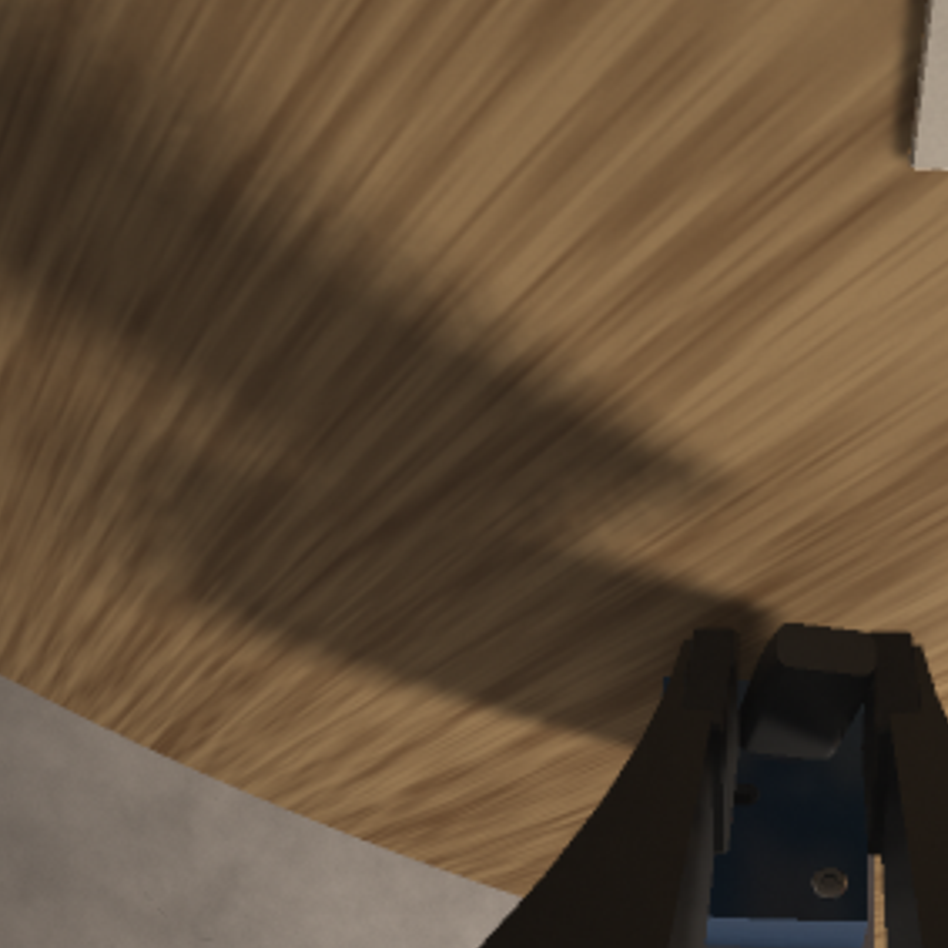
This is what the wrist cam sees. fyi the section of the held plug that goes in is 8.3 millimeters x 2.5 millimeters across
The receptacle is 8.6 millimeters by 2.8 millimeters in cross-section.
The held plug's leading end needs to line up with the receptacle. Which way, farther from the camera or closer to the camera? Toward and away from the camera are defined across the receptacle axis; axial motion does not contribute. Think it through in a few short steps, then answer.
Tip at (775, 753), receptacle at (727, 793)
Gap along the axis ≈ 2.2 mm
Pushed straight in, it lands at (775, 760)
Its miss has a component of 30.7 px farther from the camera
Scale that way ≈ 6.03 px/mm
Offset = 30.7 / 6.03 = 5.1 mm
Answer: Closer
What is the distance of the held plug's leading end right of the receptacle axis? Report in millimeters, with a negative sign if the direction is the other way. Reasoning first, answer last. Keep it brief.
Tip at (775, 753), receptacle at (727, 793)
Gap along the axis ≈ 2.2 mm
Pushed straight in, it lands at (775, 760)
Its miss has a component of 50.3 px right
Scale that way ≈ 6.73 px/mm
Offset = 50.3 / 6.73 = 7.5 mm
Answer: 7.5
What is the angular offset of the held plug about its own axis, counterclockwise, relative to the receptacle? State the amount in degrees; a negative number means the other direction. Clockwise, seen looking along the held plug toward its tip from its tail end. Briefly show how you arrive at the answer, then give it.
Across its tip, its midline runs from (748, 750) to (802, 756)
Matched to the receptacle, that would run from (748, 750) to (802, 757)
So it's rolled about 1° counterclockwise
Answer: 1
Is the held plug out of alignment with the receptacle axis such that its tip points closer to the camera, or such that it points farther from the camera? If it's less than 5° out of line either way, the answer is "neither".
neither
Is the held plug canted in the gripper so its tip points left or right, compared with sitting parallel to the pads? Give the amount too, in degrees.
12° left
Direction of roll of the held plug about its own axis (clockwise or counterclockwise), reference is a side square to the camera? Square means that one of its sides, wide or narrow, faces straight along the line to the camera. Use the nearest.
Counterclockwise
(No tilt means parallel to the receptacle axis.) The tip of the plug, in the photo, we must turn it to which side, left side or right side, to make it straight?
right
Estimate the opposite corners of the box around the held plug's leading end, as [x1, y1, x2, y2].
[748, 744, 802, 763]
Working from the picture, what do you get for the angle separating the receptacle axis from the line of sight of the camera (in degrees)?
23
